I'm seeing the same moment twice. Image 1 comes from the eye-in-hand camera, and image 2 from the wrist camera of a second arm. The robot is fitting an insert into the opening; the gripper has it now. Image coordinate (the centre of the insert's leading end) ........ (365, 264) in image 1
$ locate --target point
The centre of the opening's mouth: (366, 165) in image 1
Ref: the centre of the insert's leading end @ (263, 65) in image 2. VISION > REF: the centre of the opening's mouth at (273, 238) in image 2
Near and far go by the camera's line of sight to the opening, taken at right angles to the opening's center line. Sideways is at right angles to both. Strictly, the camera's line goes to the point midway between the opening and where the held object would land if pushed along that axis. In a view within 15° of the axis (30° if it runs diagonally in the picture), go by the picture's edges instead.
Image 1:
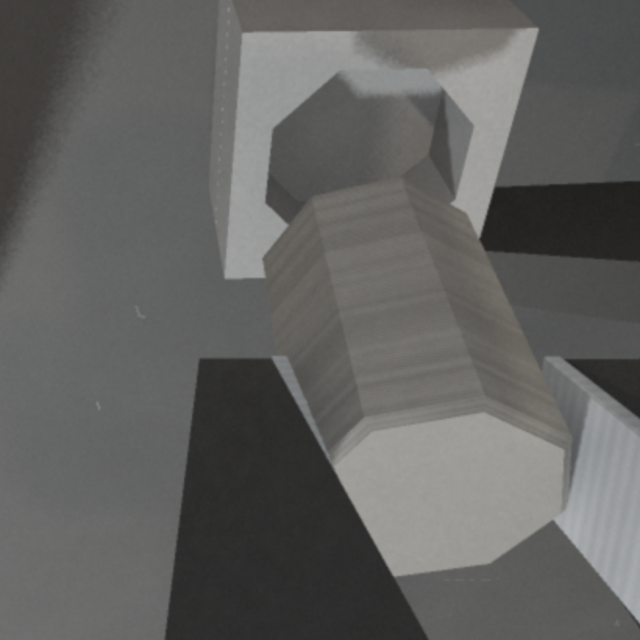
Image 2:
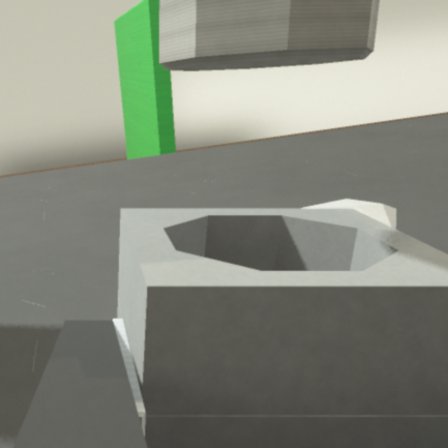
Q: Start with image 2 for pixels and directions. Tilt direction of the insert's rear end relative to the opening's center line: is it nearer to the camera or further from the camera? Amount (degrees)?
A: Further, 1.2°
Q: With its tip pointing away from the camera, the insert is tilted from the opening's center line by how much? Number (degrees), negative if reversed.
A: -1.2
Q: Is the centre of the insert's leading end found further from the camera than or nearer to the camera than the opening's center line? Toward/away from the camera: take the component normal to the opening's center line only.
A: Further
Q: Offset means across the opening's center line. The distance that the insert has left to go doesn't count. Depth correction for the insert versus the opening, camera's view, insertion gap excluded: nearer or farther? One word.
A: nearer
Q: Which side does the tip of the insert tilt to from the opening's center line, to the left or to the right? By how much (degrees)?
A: Right, 3.2°
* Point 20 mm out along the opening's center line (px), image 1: (404, 246)
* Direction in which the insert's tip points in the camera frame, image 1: [0.03, -0.67, 0.74]
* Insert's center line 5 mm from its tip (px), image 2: (266, 18)
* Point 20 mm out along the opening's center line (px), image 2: (295, 66)
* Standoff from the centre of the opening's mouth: 20.2 mm
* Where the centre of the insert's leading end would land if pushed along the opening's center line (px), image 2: (245, 230)
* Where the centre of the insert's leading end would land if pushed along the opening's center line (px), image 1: (332, 181)
